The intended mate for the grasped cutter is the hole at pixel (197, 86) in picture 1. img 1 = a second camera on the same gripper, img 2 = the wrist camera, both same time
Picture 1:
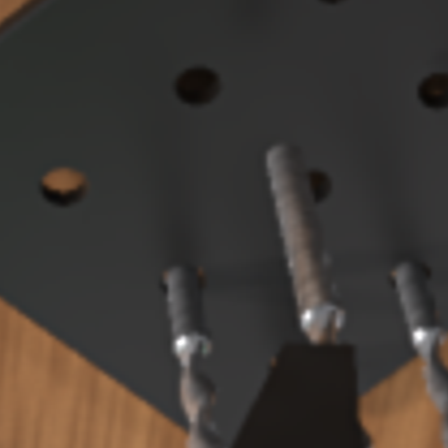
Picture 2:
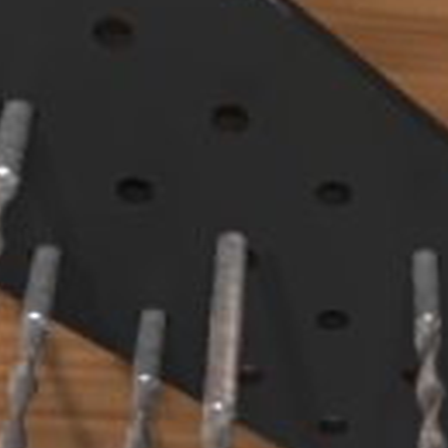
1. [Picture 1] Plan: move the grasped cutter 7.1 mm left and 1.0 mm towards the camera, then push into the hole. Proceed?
Yes. It's already straight, so go ahead.
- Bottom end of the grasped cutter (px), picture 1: (284, 156)
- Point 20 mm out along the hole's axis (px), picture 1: (216, 191)
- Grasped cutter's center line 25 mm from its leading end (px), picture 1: (319, 306)
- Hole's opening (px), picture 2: (230, 119)
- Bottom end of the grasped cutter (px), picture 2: (232, 240)
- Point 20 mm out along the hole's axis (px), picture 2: (221, 230)
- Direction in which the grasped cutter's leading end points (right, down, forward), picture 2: [-0.09, -0.74, 0.66]
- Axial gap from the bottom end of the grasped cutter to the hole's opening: 14.6 mm
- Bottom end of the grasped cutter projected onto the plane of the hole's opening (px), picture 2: (238, 160)
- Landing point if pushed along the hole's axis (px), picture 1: (267, 82)
